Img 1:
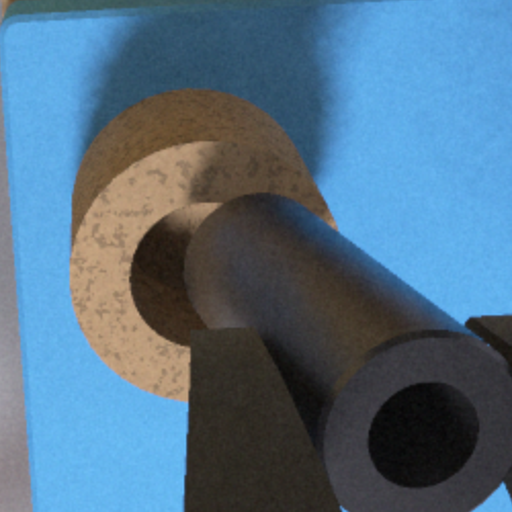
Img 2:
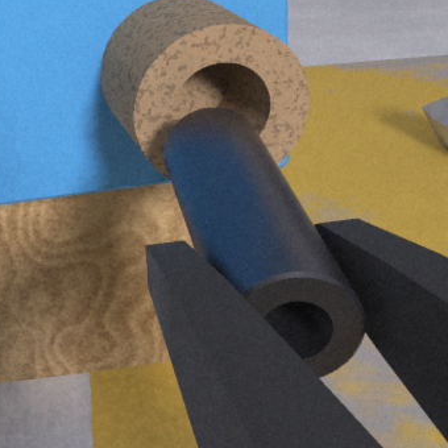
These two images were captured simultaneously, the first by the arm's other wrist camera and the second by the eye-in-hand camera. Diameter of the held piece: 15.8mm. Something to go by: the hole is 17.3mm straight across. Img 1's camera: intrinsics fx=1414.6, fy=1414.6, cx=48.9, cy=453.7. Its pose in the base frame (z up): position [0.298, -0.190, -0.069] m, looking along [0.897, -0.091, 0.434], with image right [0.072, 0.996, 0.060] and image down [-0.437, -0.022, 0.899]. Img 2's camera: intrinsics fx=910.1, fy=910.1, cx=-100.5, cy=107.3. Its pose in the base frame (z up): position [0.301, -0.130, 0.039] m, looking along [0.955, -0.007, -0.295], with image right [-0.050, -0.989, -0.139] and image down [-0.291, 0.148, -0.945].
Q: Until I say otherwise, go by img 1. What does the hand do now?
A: Tilt the held piece's rear end 8° left, pivoting on its tip. Move the held piece 6 mm left and 2 mm away from the camera. Then guide it straight in.
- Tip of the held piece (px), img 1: x=257, y=267
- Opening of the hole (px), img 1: x=206, y=277
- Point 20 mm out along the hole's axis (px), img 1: x=221, y=342
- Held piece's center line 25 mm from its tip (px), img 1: x=323, y=334
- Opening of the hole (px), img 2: x=221, y=109
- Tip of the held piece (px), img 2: x=211, y=150
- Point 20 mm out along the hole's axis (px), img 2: x=264, y=148
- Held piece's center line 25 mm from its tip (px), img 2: x=245, y=223
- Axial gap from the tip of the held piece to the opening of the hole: 9 mm
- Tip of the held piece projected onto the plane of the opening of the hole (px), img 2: x=195, y=133
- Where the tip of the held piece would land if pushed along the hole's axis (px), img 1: x=248, y=242

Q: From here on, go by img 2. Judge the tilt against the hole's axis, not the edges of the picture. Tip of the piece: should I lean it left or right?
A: Left.

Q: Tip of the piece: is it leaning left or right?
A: Right.
